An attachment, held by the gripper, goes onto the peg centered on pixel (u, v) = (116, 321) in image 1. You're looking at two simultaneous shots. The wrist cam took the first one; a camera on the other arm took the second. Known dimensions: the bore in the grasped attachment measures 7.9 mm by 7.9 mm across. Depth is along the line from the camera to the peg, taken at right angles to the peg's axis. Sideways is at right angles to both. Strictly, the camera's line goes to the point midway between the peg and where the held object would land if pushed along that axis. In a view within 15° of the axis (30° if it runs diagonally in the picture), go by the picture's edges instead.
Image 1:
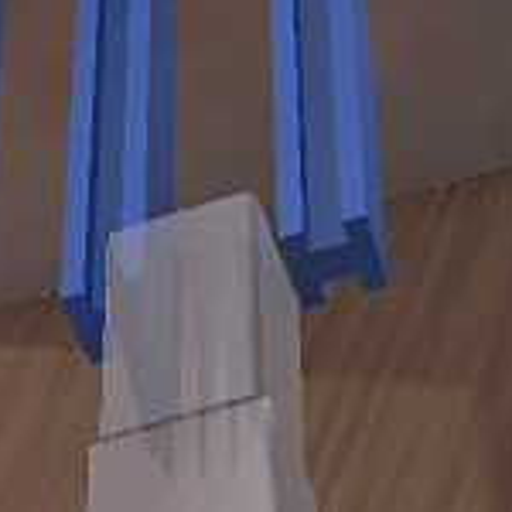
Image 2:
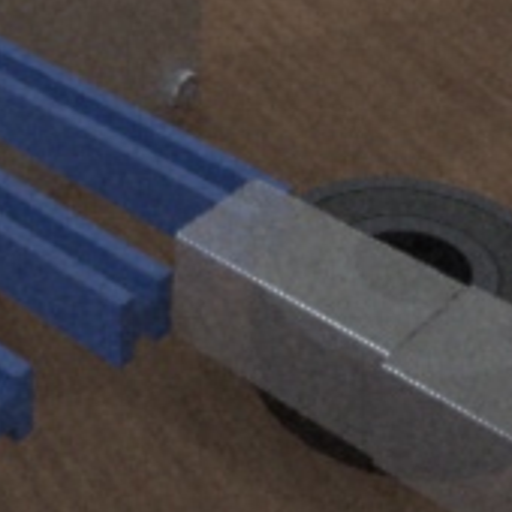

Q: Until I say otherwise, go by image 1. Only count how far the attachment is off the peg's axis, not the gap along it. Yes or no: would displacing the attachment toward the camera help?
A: No

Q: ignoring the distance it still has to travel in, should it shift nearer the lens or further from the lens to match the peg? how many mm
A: further from the lens, 6 mm

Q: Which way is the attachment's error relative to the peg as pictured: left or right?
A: Right

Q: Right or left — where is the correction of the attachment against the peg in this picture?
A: Left

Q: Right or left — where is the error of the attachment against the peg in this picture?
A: Right
